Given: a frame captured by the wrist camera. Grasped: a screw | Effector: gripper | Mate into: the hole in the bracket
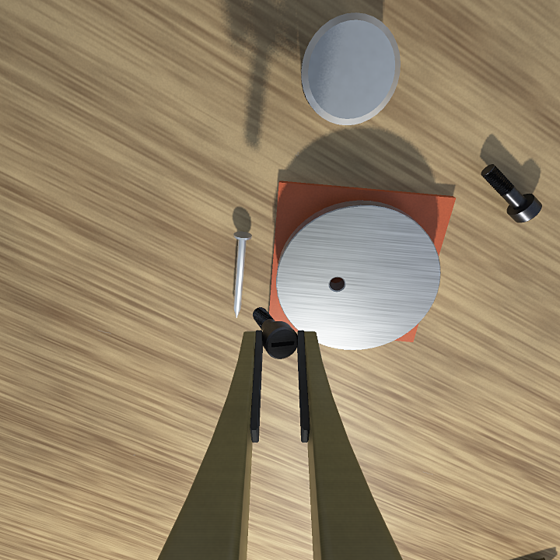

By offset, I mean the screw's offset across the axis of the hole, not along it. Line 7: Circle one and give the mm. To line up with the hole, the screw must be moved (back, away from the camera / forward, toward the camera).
Forward, toward the camera, 2 mm
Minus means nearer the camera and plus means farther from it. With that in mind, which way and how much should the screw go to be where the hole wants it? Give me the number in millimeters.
-2 mm
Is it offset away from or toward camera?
Away
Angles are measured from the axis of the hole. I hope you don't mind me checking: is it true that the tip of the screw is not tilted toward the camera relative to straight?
Yes
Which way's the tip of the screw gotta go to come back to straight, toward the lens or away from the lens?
Toward
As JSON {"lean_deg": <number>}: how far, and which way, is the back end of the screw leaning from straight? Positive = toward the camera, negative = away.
{"lean_deg": 10}
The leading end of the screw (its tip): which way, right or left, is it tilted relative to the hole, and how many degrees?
Left, 22°
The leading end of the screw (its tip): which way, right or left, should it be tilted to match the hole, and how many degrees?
Right, 22°
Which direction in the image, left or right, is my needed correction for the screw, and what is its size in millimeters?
Right, 32 mm
